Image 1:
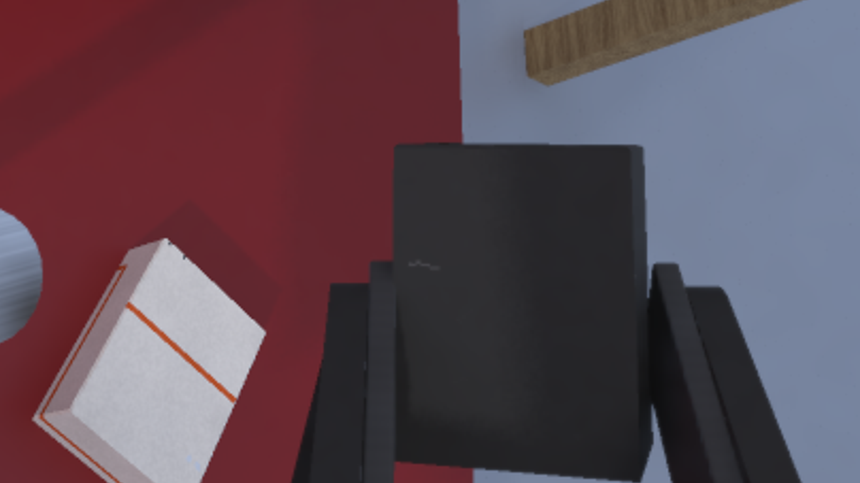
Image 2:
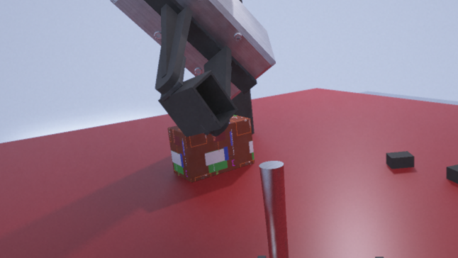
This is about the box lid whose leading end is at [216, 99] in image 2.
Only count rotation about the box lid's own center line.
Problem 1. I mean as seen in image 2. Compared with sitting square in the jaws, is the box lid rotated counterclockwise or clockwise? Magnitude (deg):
16° clockwise

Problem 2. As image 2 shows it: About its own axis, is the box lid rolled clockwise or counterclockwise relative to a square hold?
Clockwise

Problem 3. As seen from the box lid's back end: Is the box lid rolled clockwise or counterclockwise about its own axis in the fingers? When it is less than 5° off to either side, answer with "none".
Counterclockwise

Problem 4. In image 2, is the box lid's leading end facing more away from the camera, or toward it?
Toward

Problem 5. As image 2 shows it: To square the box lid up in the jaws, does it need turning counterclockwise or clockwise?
Counterclockwise
